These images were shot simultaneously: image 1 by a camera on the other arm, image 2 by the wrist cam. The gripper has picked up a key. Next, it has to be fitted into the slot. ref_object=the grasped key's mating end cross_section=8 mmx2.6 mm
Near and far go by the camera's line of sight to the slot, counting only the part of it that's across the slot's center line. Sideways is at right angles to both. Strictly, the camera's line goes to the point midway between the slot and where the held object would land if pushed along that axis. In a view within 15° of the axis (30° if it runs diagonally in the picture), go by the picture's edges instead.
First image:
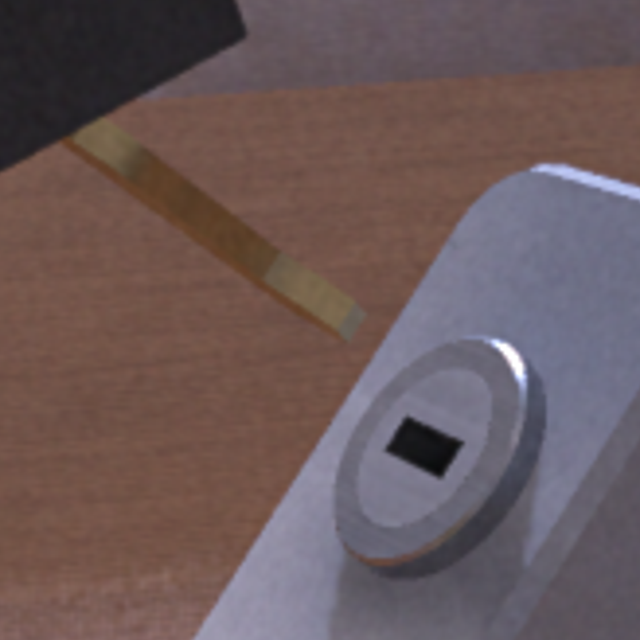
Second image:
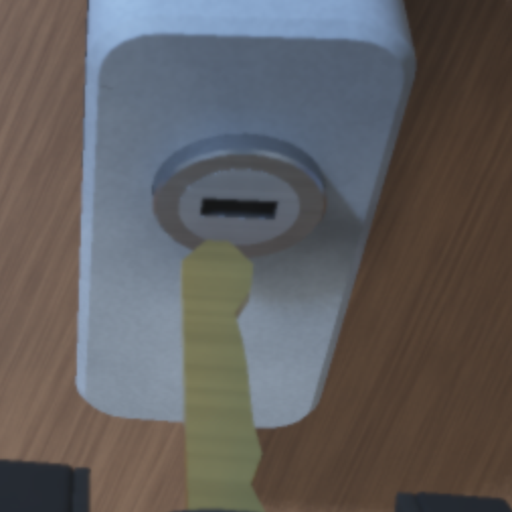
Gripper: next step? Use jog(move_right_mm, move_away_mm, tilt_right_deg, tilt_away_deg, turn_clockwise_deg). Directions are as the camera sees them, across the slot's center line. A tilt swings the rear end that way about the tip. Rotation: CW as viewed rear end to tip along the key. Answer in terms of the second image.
jog(2.7, 5.0, 0, 0, 0)
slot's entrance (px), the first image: (423, 447)
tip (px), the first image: (349, 325)
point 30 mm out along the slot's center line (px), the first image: (142, 245)
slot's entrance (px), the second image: (238, 208)
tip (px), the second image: (216, 247)
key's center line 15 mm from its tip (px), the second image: (222, 364)
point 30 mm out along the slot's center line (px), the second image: (254, 437)
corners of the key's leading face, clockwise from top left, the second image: (206, 239), (228, 241), (226, 255), (204, 254)
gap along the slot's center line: 9.6 mm
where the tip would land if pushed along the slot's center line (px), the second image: (213, 182)
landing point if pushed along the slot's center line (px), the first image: (432, 387)

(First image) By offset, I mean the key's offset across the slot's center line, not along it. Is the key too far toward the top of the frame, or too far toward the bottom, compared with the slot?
Too far toward the top

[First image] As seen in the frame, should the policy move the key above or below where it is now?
Below
